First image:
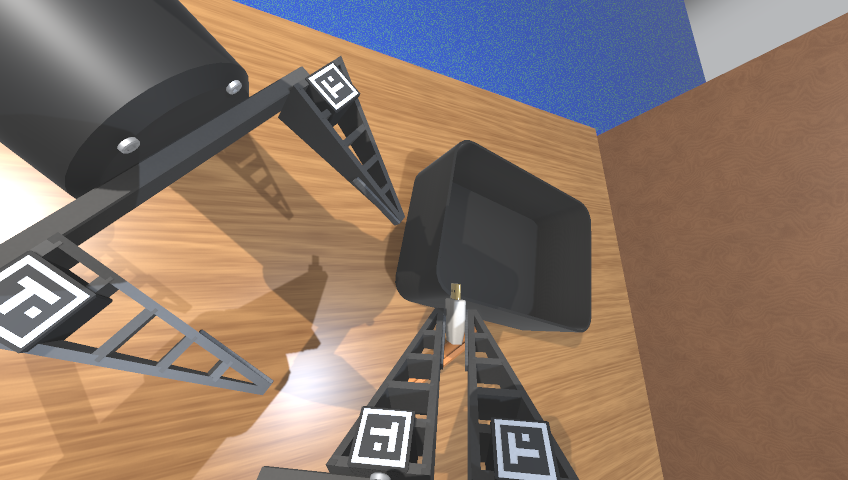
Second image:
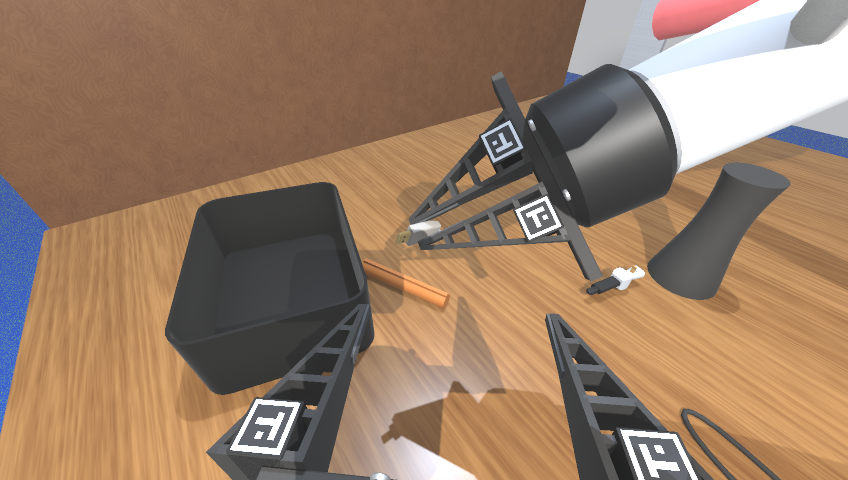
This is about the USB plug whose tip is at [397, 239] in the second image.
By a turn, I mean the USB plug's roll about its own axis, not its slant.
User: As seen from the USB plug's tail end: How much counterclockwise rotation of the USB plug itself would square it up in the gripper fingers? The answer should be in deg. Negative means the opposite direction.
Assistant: +20

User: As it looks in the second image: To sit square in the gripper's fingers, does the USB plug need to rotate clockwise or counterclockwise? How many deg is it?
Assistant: clockwise, 20°
